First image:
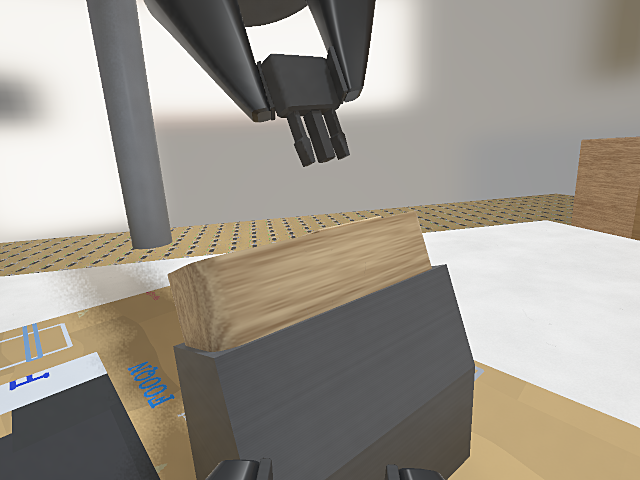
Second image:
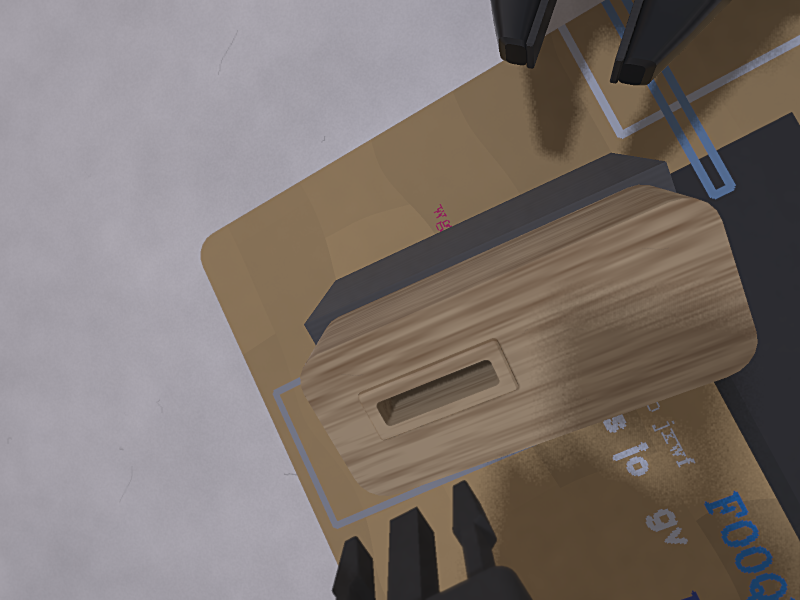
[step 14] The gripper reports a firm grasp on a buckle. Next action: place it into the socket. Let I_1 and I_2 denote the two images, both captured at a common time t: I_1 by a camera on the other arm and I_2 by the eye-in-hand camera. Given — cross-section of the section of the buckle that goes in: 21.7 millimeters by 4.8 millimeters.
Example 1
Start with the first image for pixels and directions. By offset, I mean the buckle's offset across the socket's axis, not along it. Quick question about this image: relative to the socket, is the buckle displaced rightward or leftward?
It's displaced rightward.
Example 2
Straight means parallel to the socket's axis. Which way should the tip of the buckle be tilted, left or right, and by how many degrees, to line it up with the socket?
Left, 3 degrees
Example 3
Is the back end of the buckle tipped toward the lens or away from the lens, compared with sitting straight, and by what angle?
Toward the lens, 6°
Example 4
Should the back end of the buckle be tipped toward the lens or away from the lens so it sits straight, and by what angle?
Away from the lens, 6°
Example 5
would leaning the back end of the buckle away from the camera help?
yes
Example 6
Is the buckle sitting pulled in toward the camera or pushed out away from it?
Pushed out away from the camera, 7.9 mm.
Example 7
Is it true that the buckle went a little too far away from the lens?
Yes
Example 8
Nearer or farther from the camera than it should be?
farther
